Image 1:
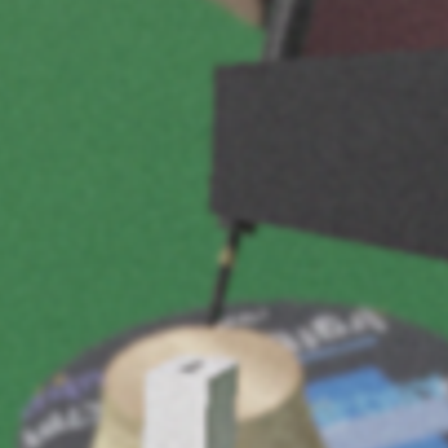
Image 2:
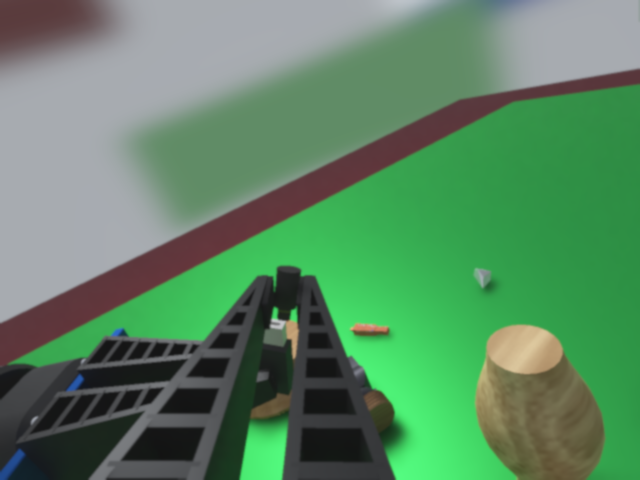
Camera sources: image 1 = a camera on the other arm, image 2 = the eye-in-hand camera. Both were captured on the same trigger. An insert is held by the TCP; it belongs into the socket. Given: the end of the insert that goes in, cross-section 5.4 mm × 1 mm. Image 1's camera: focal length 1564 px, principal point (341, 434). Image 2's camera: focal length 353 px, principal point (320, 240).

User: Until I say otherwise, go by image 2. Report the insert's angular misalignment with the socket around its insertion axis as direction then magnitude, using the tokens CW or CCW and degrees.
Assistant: CCW 13

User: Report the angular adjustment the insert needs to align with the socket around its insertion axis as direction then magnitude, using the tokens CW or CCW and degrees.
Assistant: CW 13

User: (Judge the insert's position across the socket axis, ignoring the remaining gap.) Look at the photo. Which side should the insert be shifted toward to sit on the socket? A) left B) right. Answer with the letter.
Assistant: A

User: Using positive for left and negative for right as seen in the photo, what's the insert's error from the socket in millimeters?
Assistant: -4.3 mm

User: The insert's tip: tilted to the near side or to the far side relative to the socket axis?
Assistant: Far side

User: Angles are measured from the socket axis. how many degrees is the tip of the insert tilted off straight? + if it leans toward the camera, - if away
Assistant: -13°

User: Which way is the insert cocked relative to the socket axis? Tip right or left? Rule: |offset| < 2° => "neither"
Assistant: Left

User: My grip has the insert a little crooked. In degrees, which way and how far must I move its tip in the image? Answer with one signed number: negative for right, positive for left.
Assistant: -6°

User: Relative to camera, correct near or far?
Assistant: Far

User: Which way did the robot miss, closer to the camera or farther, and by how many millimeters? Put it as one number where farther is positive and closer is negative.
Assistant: -1.6 mm
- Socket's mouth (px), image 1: (195, 366)
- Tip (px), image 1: (210, 328)
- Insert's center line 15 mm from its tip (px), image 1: (254, 158)
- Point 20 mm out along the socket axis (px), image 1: (205, 122)
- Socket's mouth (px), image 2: (273, 323)
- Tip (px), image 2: (283, 320)
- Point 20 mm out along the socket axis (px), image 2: (269, 283)
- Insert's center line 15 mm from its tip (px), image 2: (286, 296)
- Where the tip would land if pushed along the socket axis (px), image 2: (283, 324)
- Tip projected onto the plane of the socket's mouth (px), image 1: (209, 357)

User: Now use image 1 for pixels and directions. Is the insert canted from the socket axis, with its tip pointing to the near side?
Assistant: Yes

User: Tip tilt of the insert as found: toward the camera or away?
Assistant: As found, the tip is tilted 8° toward the camera.

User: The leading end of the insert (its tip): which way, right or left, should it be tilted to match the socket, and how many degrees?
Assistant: Right, 12°

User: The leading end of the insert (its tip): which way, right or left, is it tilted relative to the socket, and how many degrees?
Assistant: Left, 12°
